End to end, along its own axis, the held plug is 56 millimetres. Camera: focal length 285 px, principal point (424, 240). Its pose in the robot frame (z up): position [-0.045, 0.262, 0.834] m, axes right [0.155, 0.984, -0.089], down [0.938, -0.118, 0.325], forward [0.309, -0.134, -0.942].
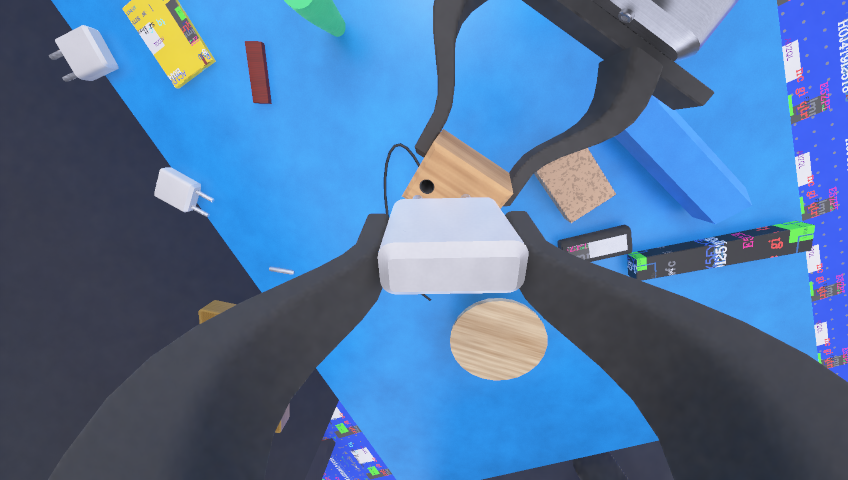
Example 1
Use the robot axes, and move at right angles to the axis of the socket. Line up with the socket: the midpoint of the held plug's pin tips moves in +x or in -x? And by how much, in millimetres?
+x, 1 mm
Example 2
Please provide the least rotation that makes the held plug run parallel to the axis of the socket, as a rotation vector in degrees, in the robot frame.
[11, 4, -2]
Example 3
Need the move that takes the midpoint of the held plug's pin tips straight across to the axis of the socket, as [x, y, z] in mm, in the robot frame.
[1.2, 1.6, 0.0]
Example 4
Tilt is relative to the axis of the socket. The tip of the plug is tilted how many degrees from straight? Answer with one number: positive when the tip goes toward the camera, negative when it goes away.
-8°
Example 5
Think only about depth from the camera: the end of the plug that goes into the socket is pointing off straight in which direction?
Away from the camera
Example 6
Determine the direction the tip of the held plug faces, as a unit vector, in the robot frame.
[-0.13, -0.06, -0.99]
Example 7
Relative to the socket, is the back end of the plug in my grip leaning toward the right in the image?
Yes
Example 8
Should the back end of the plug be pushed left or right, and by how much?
Left, 9°
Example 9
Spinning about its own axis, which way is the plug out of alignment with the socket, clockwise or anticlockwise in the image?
It's out anticlockwise.
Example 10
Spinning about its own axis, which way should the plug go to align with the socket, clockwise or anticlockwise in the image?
It should go clockwise.
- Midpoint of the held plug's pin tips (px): (441, 199)
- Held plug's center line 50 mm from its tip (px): (451, 262)
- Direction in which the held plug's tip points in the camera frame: [0.01, -0.43, 0.90]
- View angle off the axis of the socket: 24°
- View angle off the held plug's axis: 18°
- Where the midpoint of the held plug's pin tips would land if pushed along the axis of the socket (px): (442, 197)
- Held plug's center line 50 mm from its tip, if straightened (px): (414, 276)
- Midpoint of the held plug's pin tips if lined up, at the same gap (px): (445, 201)
